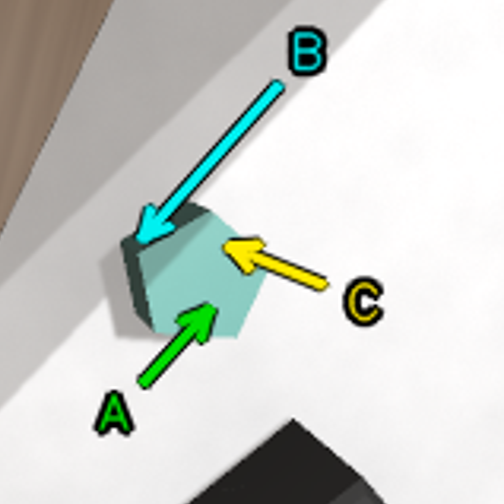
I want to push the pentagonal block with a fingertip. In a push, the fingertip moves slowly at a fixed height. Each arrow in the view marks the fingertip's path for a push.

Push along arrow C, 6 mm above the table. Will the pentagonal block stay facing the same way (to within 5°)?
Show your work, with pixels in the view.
The push goes from (322, 284) to (230, 247).
In the view, it goes mostly left.
The center of mass is at (190, 272). Projected to the push's height, it's at (184, 268).
The push's line passes above the center of mass.
Pushing left, above the center of mass, turns it counterclockwise.
Answer: No
